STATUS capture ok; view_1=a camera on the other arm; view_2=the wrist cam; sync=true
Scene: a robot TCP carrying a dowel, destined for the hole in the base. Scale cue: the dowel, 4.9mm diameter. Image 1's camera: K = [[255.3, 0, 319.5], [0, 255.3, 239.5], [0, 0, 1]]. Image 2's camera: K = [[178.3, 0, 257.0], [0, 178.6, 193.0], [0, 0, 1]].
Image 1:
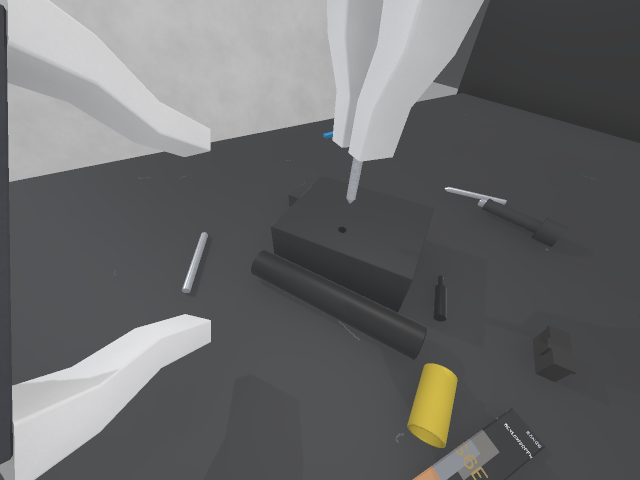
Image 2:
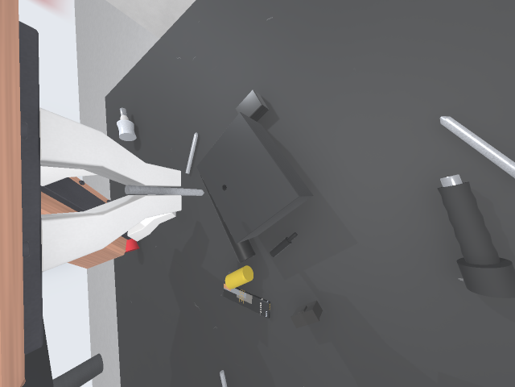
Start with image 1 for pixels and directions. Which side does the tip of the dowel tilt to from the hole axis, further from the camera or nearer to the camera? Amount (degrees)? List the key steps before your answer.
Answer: Tip at (350, 202)
20 mm back along its center line: (356, 168)
If it were straight, that would be at (354, 169)
The difference has a component of 1.5 px further from the camera
At about 0.97 px/mm, that's 1.5 / 0.97 = 1.5 mm
Its rear end leans asin(1.5 / 20) = 4° that way, so its tip points nearer to the camera
=> Nearer, 4°

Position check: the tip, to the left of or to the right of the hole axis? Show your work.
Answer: Tip at (350, 202), hole at (342, 229)
Gap along the axis ≈ 23.2 mm
Pushed straight in, it lands at (345, 234)
Its miss has a component of 3.8 px to the right
Scale that way ≈ 1.63 px/mm
Offset = 3.8 / 1.63 = 2.3 mm
=> Right

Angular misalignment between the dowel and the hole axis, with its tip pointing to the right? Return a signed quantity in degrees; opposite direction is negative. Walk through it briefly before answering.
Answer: Tip at (350, 202)
20 mm back along its center line: (356, 168)
If it were straight, that would be at (354, 169)
The difference has a component of 1.8 px to the right
At about 2.03 px/mm, that's 1.8 / 2.03 = 0.9 mm
Its rear end leans asin(0.9 / 20) = 3° that way, so its tip points to the left
=> -3

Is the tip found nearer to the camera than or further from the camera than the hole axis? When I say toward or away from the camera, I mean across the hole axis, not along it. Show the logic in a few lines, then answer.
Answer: Image 1: tip at (350, 202), hole at (342, 229)
Image 2: tip at (203, 192), hole at (224, 187)
Let g be the gap along the axis, d the offset away from image 1's camera, and s the offset to the right in image 1
s ≈ 2.3 mm
In image 1 it looks 15.0 mm out along the axis: 0.76 g + 0.65 d - 0.01 s = 15.0
In image 2 it looks 16.1 mm out along the axis: 0.69 g - 0.4 d - 0.6 s = 16.1
Solving: g = 23.1 mm, d = -3.9 mm
=> Nearer
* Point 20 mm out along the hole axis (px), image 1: (345, 203)
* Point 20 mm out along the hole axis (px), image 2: (207, 187)
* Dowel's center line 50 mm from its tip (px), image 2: (137, 190)
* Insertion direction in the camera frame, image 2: [0.54, -0.01, 0.84]
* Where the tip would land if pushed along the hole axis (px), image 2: (224, 192)
